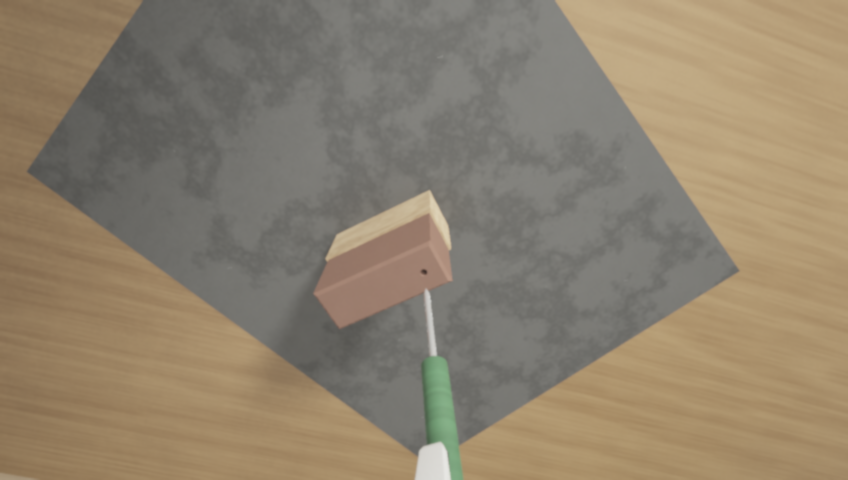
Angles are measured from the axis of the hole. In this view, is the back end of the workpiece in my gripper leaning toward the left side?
No
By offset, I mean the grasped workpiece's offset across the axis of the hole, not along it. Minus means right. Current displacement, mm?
-0.8 mm
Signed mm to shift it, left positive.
0.8 mm
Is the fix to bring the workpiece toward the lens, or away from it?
Toward the lens, 1.8 mm.
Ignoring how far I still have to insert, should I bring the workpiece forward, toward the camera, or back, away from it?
I should bring it forward.
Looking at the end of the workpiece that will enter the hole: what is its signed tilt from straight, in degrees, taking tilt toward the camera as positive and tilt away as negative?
7°
